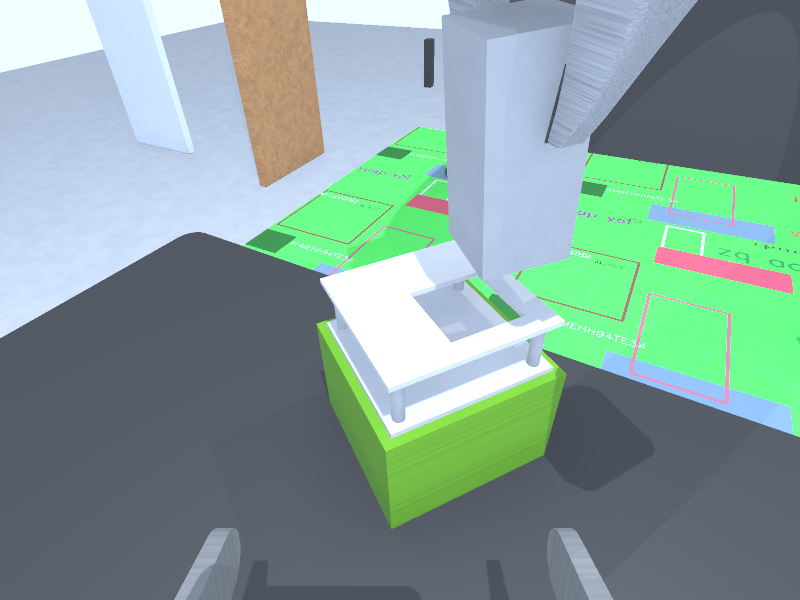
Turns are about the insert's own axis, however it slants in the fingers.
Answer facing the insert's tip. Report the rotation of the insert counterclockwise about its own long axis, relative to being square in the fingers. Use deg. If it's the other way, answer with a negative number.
13
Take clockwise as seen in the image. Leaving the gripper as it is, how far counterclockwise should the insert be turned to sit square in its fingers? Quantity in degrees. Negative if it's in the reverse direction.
13
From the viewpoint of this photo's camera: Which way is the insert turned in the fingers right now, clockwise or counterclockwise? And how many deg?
Clockwise, 13°
